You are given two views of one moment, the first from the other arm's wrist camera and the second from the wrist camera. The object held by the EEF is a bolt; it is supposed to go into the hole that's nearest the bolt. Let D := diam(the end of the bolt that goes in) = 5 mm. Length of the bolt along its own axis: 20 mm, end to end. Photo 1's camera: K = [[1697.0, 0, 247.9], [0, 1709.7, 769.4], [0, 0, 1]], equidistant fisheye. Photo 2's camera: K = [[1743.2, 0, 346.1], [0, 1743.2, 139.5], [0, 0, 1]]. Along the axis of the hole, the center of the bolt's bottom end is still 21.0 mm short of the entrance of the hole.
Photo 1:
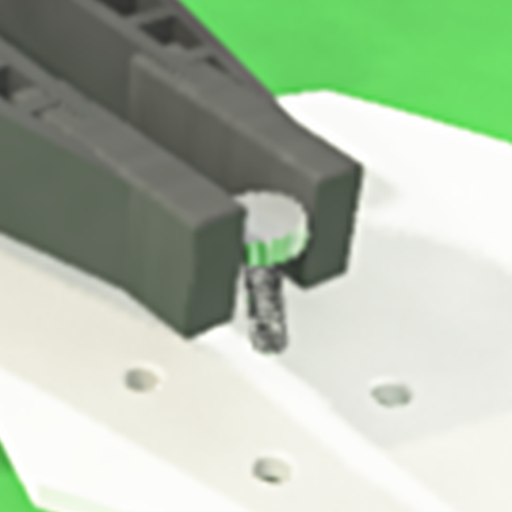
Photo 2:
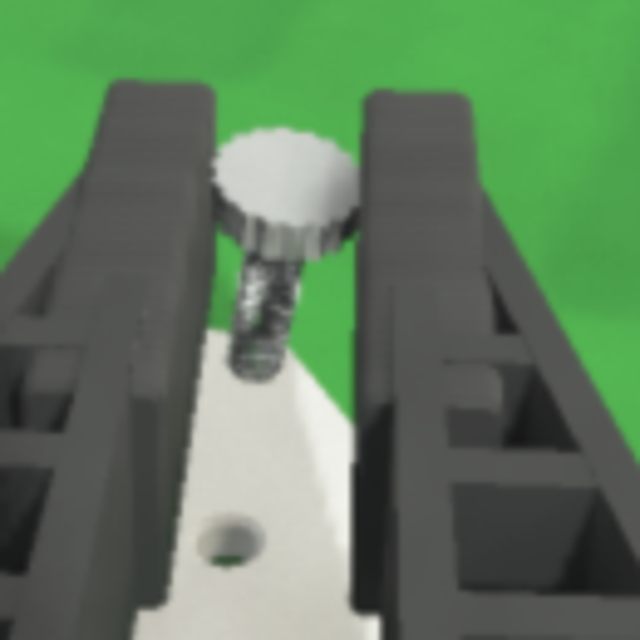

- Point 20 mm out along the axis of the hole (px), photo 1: [289, 353]
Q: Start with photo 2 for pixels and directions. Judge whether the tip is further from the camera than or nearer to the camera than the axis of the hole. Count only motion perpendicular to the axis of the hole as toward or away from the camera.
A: Nearer
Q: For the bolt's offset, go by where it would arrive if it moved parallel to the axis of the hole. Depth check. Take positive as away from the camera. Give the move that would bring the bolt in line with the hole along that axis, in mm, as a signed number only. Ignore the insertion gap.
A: +2
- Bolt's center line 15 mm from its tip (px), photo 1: [261, 253]
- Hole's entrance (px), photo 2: [227, 539]
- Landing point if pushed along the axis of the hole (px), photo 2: [251, 553]
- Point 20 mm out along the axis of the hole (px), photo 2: [228, 361]
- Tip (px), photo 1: [270, 347]
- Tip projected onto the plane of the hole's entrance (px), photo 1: [253, 466]
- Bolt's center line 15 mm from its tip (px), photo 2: [279, 229]
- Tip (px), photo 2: [253, 364]
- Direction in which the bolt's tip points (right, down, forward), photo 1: [0.09, 0.63, 0.77]
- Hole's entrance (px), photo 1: [272, 466]
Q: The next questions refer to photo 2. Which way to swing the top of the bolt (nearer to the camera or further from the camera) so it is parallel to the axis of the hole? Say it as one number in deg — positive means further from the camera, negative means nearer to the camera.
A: 8
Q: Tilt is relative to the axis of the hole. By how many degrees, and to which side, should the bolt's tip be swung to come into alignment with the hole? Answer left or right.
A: 7 degrees, right
